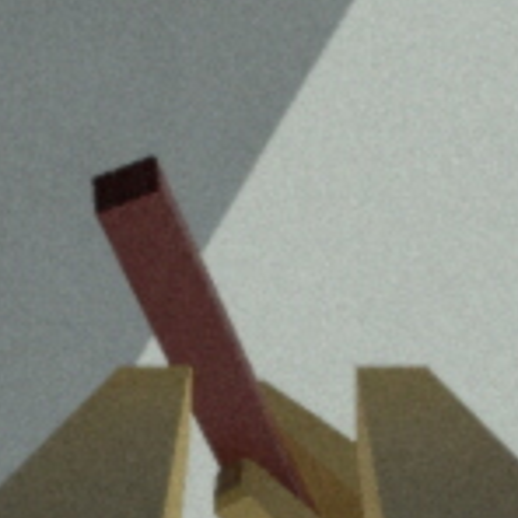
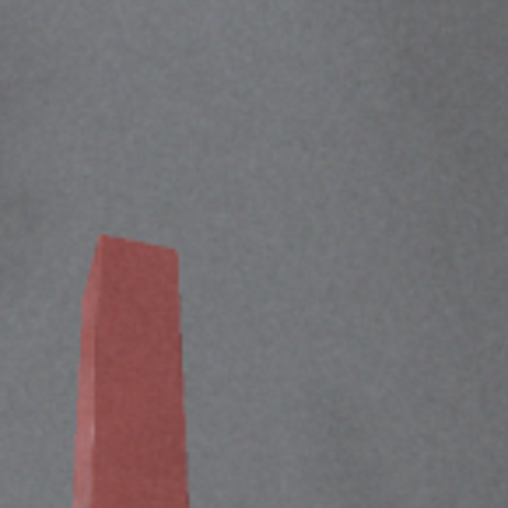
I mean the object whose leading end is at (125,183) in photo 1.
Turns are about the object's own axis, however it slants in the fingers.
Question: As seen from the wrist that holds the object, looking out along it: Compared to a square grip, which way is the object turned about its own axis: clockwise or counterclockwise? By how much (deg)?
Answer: Clockwise, 13°

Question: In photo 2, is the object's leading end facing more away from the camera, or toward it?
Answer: Away

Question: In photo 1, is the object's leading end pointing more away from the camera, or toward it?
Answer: Toward
